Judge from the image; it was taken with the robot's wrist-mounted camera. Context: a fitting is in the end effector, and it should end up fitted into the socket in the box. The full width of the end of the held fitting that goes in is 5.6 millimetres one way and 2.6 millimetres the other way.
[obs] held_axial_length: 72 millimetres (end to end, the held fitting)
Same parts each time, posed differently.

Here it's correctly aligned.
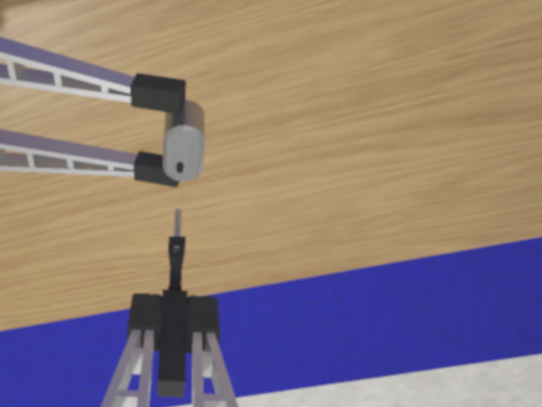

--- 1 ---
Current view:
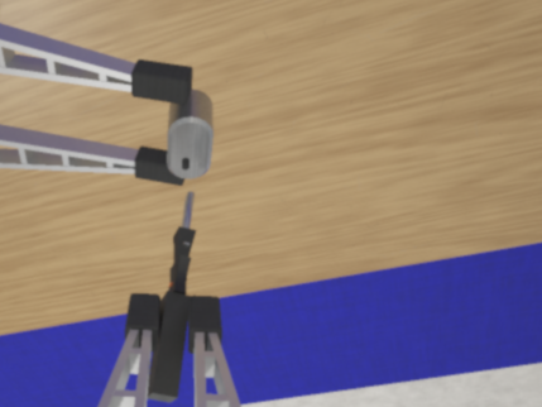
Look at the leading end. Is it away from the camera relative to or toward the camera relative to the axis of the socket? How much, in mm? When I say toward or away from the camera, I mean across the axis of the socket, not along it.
Away, 3.9 mm
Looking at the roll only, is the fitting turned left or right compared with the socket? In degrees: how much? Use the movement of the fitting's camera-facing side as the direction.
Right, 13.7 degrees
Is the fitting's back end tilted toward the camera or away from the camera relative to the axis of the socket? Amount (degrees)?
Away, 15.5 degrees

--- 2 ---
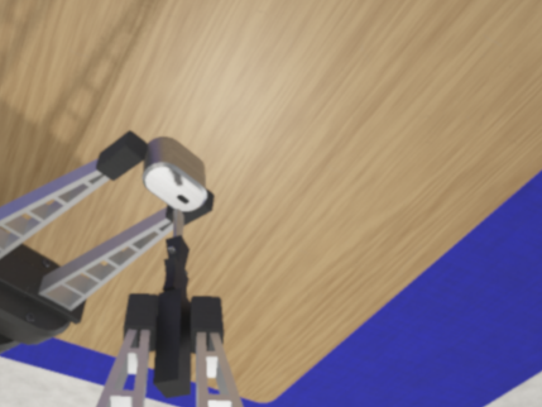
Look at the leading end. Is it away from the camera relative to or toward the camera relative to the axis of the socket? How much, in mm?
Toward, 2.9 mm
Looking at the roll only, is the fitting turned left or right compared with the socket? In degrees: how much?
Right, 23.7 degrees
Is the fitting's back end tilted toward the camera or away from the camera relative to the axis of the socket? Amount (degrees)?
Away, 2.6 degrees

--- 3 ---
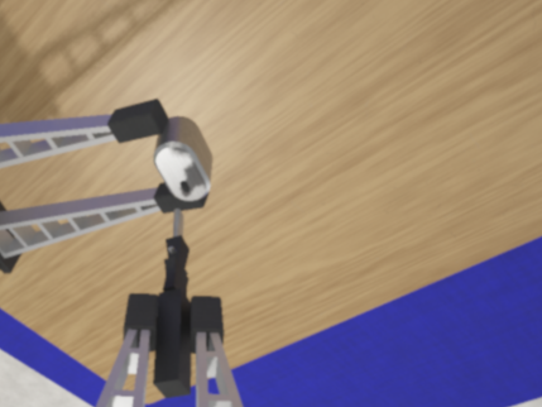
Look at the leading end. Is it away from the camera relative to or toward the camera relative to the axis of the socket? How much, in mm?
Away, 6.5 mm
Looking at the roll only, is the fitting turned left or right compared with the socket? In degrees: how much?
Right, 3.8 degrees
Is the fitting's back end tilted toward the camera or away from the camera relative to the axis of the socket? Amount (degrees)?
Away, 2.7 degrees

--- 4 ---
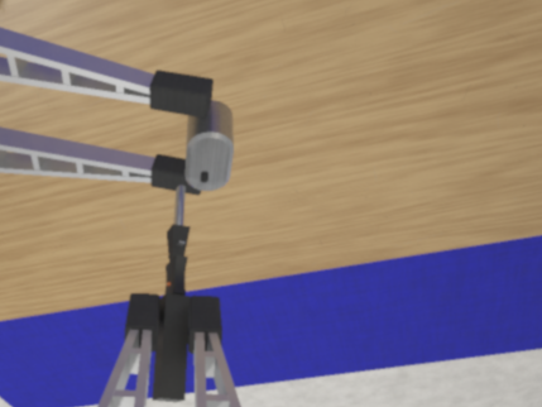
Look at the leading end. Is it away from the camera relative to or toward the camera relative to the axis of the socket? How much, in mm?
0.0 mm
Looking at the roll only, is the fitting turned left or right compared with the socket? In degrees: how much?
Right, 15.2 degrees
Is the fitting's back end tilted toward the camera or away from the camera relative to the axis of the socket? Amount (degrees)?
Away, 18.0 degrees

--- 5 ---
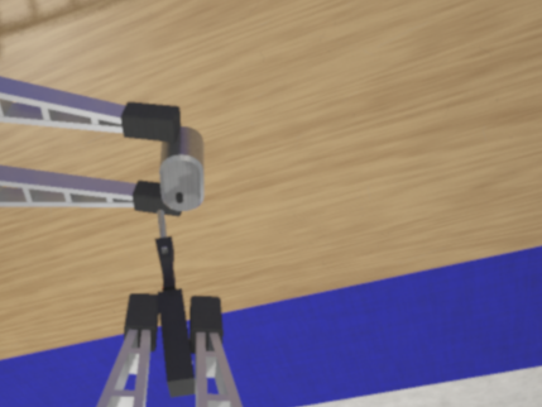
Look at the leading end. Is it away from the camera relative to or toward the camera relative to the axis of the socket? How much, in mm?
Away, 3.4 mm
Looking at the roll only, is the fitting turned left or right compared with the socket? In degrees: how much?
Left, 3.1 degrees
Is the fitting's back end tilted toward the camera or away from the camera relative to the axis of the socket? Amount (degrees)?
Toward, 1.3 degrees

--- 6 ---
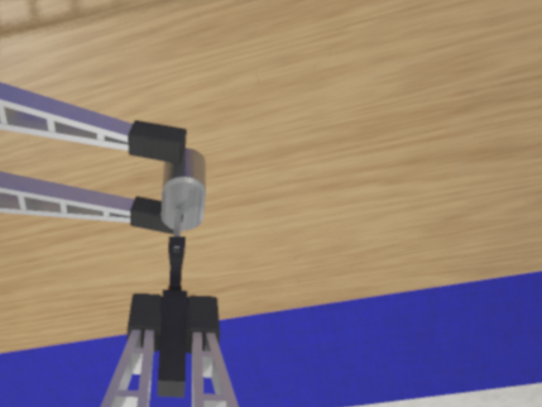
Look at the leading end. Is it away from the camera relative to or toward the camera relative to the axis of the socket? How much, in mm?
Toward, 3.6 mm
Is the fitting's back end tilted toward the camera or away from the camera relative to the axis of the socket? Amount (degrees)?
0.0 degrees
